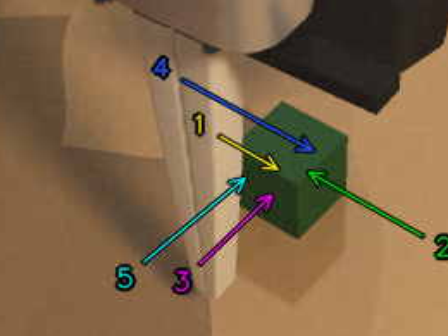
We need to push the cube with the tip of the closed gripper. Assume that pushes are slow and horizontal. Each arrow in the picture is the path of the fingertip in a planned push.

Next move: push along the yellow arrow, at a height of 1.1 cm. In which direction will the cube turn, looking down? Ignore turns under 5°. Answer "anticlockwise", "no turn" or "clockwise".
no turn
